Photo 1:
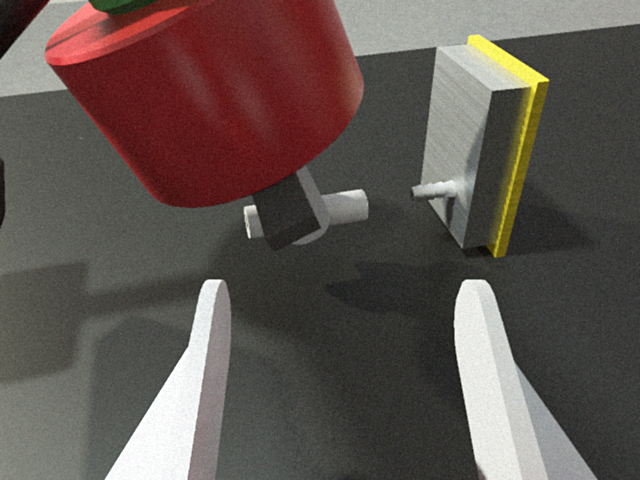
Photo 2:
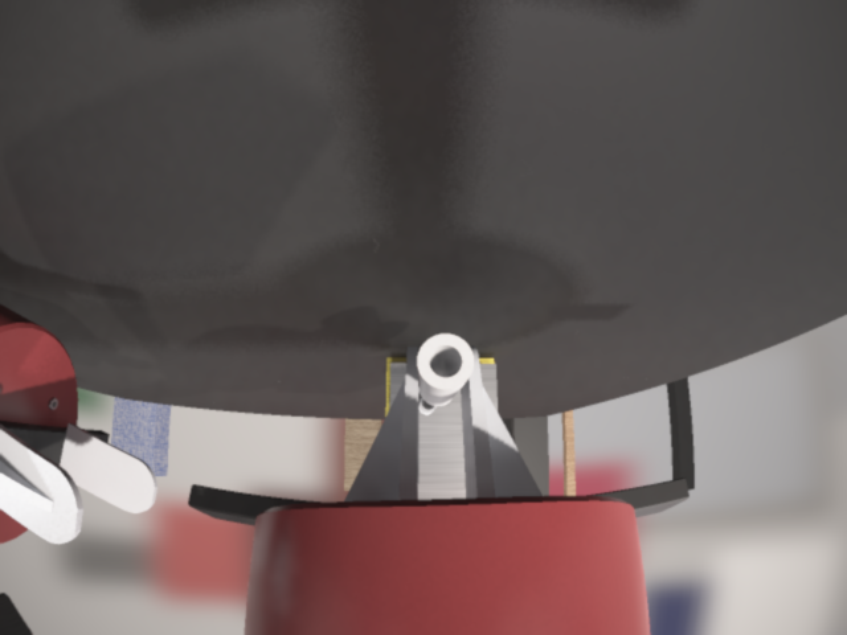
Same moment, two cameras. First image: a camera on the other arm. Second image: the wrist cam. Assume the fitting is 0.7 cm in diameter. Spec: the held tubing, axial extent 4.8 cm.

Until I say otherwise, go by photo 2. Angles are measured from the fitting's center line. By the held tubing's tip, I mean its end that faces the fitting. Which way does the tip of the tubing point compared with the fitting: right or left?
Right
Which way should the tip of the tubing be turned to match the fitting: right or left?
Left
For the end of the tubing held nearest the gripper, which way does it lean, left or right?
left
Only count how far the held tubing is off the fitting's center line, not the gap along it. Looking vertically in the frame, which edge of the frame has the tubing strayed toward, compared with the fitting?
The top edge
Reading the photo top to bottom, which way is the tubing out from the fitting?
Toward the top
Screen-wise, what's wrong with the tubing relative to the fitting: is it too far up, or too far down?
It's too far up on the screen.
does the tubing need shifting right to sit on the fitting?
no
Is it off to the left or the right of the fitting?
right
